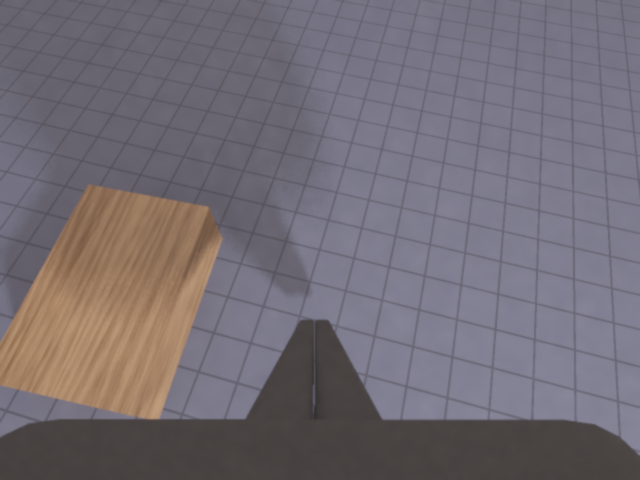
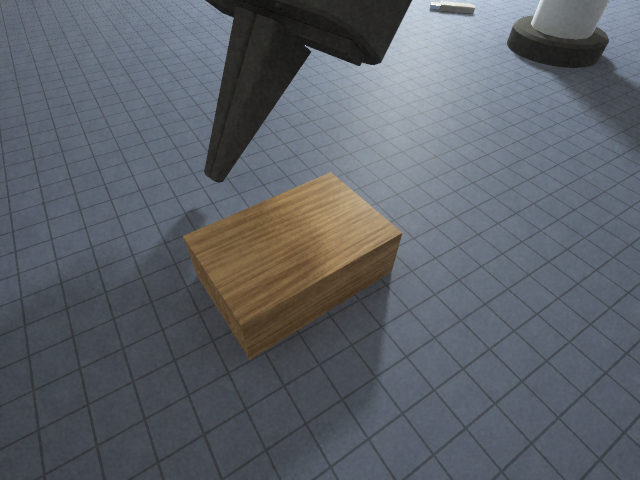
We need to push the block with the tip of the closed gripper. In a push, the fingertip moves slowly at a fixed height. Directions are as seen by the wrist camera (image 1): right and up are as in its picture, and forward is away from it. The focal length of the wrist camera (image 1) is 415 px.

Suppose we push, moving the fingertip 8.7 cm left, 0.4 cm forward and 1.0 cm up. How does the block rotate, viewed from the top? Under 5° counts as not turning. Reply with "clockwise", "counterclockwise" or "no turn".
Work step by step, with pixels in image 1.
The push goes from (314, 325) to (99, 297).
In image 1, it goes mostly left.
The center of mass is at (121, 297). Projected to the push's height, it's at (125, 300).
The push's line passes through the center of mass.
Pushing left, through the center of mass, slides it with almost no turn.
Answer: no turn

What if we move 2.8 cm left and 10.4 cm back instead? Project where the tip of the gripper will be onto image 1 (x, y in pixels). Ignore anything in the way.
(109, 474)

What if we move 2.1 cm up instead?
(314, 271)

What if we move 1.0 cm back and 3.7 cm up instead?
(314, 232)
